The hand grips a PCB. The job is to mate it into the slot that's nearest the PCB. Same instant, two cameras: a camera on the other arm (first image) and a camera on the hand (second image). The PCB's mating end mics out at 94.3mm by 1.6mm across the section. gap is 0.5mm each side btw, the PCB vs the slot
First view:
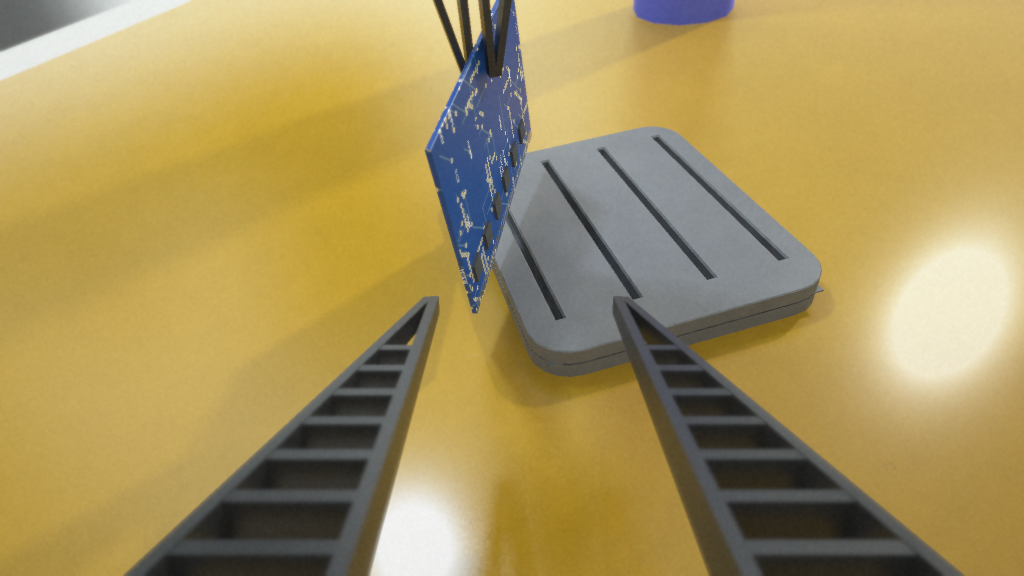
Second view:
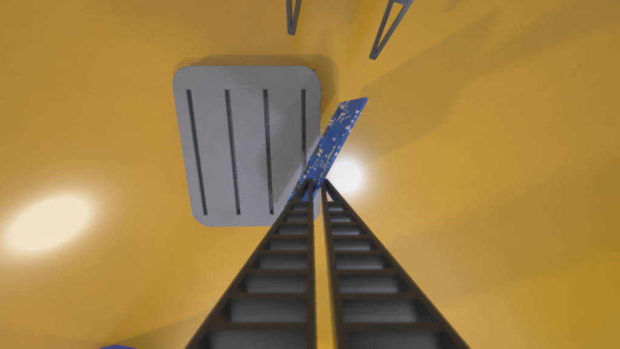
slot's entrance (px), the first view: [517, 234]
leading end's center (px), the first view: [506, 212]
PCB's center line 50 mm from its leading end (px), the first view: [483, 90]
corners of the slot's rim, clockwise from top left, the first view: [484, 176], [490, 174], [562, 313], [554, 316]
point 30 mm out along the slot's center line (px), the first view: [510, 163]
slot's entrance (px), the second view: [304, 156]
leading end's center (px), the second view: [308, 162]
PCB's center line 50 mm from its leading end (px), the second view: [316, 178]
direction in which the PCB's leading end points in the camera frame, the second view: [-0.10, -0.21, 0.97]
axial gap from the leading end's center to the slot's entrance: 9 mm
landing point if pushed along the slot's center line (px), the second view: [308, 159]
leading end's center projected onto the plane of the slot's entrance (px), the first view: [508, 233]
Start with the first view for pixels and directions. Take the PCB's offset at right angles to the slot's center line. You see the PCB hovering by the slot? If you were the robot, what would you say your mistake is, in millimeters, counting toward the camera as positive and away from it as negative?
-1 mm
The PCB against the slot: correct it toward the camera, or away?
toward the camera
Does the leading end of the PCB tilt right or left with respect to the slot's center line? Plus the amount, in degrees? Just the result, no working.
right, 3°
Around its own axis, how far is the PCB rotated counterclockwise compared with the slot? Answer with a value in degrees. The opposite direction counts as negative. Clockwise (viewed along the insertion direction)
-28
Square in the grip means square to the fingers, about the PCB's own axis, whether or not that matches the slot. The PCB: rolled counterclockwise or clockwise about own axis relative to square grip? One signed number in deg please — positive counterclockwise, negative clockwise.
-28
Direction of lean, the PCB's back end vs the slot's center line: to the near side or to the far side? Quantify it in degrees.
near side, 8°
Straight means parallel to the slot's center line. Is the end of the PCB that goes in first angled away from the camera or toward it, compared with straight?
away
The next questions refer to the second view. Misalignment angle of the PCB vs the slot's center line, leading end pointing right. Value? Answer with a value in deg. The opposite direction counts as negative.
-5
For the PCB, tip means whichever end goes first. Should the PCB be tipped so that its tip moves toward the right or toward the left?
Its tip should move toward the right.
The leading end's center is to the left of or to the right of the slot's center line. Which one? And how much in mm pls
right, 3 mm
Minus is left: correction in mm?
-3 mm
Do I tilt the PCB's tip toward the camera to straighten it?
Yes.
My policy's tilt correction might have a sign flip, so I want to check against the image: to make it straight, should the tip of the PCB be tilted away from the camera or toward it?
The tip should be tilted toward the camera.
